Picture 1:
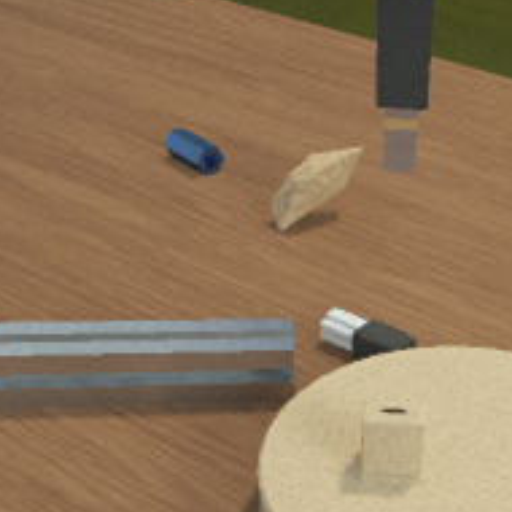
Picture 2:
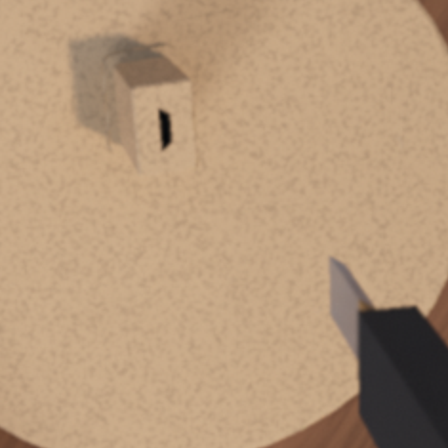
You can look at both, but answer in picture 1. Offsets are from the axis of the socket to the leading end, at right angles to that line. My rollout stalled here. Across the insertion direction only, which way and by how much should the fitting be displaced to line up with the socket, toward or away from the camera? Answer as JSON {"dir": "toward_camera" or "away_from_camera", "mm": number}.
{"dir": "toward_camera", "mm": 4.4}
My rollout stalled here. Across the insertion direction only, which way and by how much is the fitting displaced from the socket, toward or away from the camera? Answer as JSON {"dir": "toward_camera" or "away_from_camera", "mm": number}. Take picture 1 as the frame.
{"dir": "away_from_camera", "mm": 4.4}
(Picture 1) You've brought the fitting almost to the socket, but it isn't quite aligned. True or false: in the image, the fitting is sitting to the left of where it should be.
True
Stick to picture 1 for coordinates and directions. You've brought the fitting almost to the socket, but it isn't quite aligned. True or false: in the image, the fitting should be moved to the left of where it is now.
False
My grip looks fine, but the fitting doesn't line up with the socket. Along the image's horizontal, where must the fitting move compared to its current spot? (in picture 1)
To the right of it.
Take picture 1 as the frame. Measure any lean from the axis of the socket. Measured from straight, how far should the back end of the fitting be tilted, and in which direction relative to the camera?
5°, away from the camera
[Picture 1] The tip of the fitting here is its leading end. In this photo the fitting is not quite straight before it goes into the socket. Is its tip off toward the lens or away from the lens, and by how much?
Away from the lens, 5°
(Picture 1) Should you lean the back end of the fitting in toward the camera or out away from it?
away
